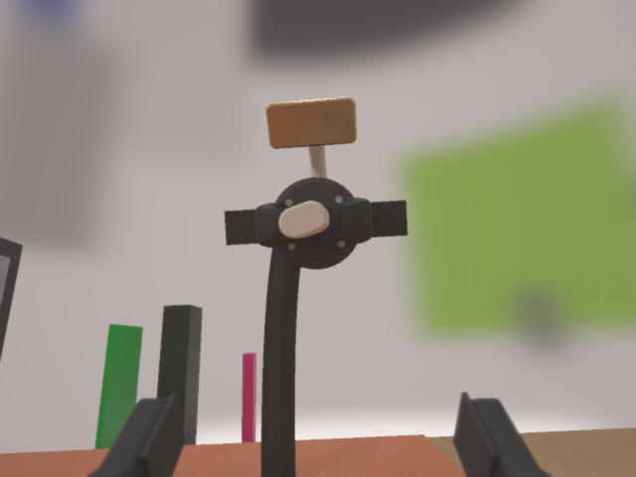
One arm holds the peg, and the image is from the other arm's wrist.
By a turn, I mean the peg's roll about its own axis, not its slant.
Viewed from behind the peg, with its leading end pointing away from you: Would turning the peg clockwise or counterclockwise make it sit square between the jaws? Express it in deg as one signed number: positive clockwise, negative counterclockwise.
-16

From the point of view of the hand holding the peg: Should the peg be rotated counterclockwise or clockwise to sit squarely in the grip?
counterclockwise

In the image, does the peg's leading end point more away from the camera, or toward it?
toward
